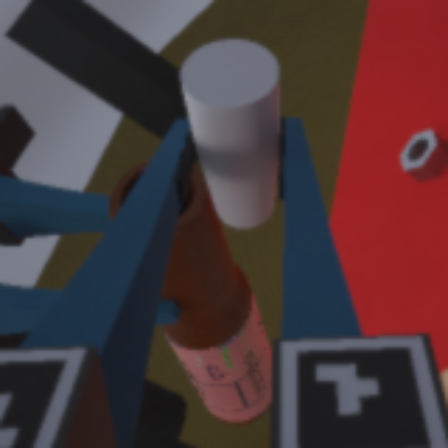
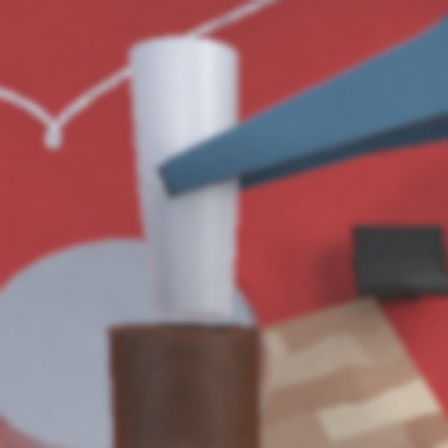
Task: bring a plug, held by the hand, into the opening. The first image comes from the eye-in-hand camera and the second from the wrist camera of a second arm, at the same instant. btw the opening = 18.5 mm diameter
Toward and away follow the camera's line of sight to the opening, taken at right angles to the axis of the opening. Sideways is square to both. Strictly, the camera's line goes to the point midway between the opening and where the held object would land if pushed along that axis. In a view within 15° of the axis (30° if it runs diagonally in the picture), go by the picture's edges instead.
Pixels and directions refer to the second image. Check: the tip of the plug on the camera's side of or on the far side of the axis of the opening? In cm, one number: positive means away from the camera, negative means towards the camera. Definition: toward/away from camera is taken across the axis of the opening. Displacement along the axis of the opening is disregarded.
2.25
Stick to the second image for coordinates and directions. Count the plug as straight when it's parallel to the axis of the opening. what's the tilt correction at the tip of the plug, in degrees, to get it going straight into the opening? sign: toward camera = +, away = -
-5°
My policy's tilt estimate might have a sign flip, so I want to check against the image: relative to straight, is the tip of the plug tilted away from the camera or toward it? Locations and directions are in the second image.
The tip is tilted toward the camera.
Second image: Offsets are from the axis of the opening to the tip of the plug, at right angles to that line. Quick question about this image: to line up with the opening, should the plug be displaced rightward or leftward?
It should be displaced leftward.
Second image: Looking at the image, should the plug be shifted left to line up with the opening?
Yes
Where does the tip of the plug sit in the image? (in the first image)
(245, 204)
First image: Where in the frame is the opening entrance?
(157, 194)
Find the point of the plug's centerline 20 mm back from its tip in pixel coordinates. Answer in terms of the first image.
(239, 151)
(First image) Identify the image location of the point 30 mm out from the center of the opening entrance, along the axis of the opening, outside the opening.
(122, 113)
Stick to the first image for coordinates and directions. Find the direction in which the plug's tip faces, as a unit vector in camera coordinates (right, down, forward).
[-0.03, 0.67, 0.74]
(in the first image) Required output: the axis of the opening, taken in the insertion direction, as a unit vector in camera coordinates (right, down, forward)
[0.06, 0.66, 0.75]
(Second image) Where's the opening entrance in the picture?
(185, 326)
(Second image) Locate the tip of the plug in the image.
(193, 314)
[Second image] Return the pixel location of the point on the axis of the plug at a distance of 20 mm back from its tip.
(189, 200)
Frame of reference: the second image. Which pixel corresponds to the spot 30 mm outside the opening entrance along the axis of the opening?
(180, 122)
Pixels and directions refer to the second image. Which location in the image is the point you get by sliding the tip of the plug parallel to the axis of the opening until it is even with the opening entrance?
(193, 318)
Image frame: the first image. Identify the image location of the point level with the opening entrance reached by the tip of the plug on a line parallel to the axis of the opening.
(245, 205)
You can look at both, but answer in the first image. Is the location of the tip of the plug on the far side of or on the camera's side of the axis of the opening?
Camera's side
